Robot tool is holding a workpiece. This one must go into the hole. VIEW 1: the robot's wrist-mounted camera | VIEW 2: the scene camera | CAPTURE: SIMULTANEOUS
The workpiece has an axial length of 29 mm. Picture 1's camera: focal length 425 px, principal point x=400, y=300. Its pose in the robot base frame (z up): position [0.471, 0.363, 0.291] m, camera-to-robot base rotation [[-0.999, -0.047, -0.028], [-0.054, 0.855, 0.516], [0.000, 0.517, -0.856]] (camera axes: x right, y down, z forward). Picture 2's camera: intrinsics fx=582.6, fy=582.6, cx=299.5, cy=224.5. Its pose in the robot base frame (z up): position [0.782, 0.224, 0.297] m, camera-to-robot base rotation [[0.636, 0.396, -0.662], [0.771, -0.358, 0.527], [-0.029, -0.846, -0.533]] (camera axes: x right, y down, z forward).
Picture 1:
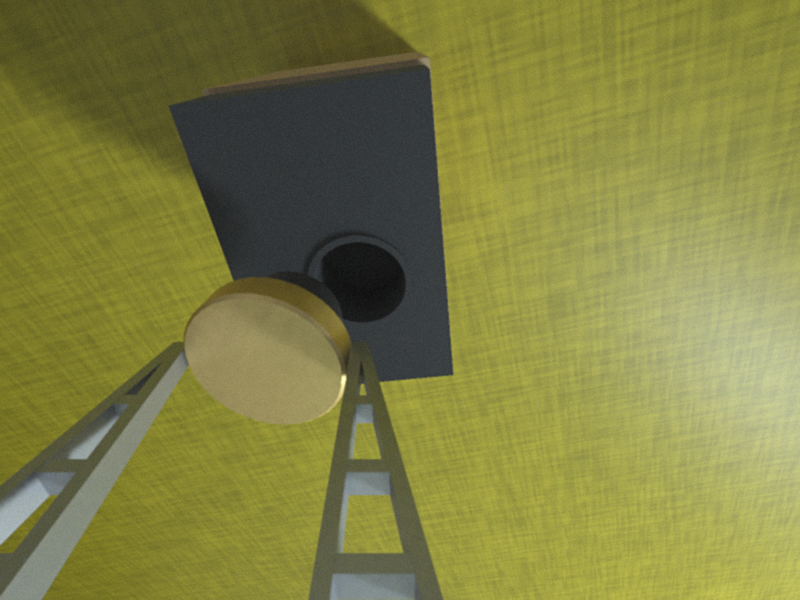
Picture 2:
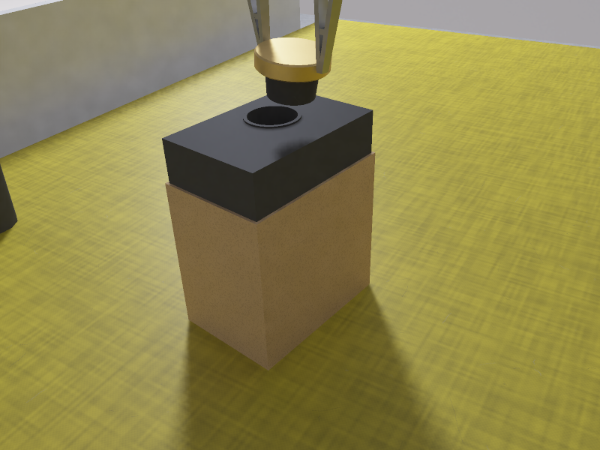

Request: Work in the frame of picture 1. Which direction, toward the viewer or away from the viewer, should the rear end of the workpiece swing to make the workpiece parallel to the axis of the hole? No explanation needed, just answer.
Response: toward
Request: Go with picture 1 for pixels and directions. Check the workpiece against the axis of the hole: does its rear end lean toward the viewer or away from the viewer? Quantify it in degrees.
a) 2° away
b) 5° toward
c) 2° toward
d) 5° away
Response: a
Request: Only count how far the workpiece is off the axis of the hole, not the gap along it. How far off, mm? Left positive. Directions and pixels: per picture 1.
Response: 19.0 mm
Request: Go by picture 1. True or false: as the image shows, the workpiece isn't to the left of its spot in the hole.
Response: False
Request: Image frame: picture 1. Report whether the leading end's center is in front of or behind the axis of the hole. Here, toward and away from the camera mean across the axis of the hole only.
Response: behind
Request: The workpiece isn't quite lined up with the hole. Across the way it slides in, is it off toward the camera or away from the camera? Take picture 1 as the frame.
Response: away
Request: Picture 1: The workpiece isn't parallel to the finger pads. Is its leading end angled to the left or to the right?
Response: right
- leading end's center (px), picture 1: x=296, y=312
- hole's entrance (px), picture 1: x=360, y=284
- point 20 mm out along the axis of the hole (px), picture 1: x=355, y=313
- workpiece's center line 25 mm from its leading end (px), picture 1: x=268, y=359
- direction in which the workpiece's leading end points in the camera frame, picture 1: [0.12, -0.52, 0.85]
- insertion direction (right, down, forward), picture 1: [0.00, -0.52, 0.86]
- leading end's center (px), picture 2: x=291, y=94
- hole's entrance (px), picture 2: x=272, y=115
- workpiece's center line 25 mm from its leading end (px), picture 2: x=293, y=56
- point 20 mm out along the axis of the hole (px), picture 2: x=270, y=86
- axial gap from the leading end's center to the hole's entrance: 19.1 mm
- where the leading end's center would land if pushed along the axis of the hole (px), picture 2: x=292, y=123
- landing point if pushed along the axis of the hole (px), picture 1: x=307, y=284
